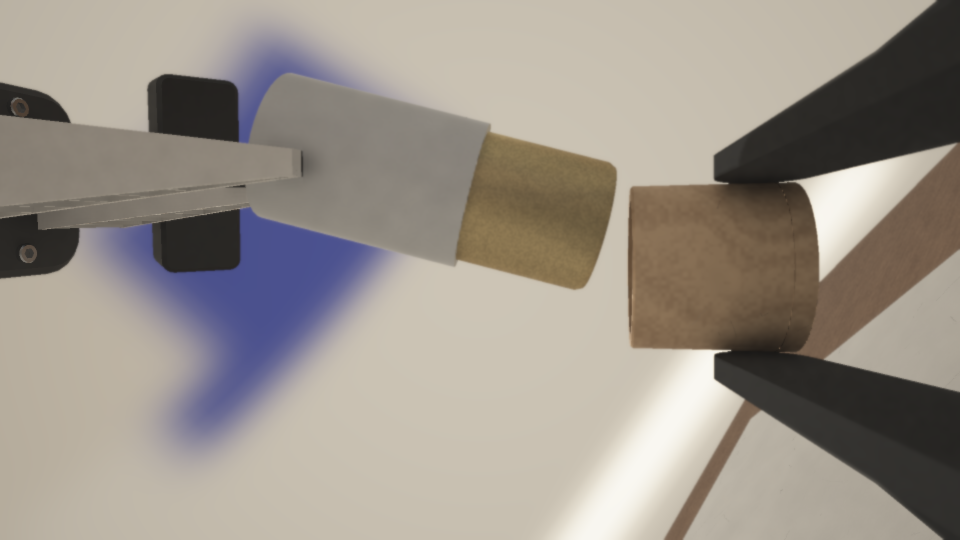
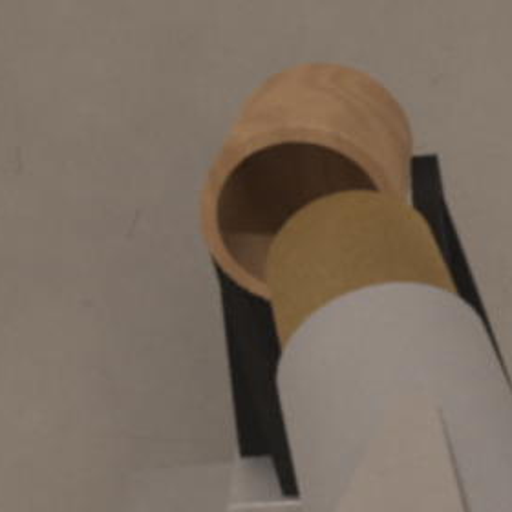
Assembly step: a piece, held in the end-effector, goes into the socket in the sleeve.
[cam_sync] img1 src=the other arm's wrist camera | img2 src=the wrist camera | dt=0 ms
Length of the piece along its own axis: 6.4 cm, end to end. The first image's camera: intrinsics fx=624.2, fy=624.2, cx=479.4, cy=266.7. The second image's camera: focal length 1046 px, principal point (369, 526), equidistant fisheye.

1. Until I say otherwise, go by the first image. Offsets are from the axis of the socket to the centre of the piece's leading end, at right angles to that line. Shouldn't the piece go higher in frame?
No
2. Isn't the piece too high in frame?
Yes
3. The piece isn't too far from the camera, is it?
No, it isn't.
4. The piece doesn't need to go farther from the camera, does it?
Yes, it does.
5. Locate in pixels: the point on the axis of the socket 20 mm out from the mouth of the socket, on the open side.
(529, 267)
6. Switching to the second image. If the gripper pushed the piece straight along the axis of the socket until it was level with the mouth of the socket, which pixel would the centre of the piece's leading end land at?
(353, 239)
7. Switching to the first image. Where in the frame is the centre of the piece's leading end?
(597, 228)
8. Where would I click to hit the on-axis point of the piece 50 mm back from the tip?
(348, 164)
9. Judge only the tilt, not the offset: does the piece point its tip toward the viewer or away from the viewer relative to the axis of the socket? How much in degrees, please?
away, 10°
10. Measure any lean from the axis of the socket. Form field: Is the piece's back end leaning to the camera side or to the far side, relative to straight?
The back end leans 10° to the camera side.
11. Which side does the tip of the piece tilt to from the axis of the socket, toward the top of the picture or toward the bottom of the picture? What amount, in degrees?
down, 15°
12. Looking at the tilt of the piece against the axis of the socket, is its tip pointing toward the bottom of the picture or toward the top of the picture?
down
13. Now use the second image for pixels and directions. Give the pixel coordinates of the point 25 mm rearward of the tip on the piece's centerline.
(384, 369)
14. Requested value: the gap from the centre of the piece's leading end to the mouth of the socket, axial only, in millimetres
6 mm
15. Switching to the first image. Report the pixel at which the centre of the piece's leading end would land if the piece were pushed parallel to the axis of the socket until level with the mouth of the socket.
(630, 227)
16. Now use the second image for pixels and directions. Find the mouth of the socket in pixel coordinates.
(300, 220)
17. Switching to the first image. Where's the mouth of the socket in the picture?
(629, 267)
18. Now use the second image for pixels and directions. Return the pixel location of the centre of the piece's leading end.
(349, 258)
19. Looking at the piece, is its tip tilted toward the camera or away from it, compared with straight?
toward
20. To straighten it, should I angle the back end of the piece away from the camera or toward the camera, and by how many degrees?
Toward the camera, 4 degrees
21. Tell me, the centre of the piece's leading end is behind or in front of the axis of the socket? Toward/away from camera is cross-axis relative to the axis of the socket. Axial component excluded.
behind
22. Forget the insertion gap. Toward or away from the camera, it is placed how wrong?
Too far away from the camera
